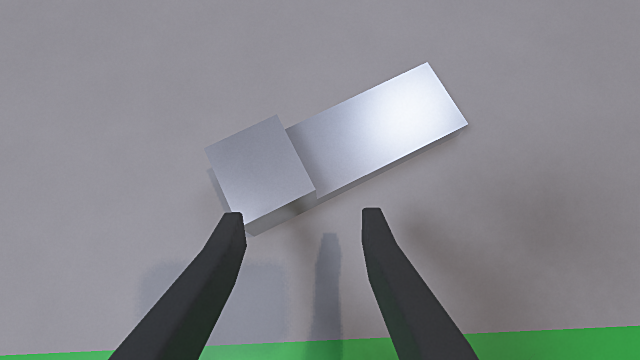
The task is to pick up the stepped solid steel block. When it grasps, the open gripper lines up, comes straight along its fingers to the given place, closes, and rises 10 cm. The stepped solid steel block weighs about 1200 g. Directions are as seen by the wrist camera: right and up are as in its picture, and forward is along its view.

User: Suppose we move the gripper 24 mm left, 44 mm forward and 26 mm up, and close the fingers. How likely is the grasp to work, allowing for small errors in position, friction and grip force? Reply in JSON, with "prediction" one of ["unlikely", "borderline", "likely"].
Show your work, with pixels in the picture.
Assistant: Open fingertips: (215, 171) and (306, 168)
Their height above the table: 29 mm
Way in: a finger hits the stepped solid steel block at (306, 193).
Answer: {"prediction": "unlikely"}

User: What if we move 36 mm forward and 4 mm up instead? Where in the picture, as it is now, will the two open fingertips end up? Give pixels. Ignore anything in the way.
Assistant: (258, 212) and (353, 209)

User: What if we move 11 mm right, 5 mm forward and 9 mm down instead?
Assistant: (273, 250) and (386, 246)
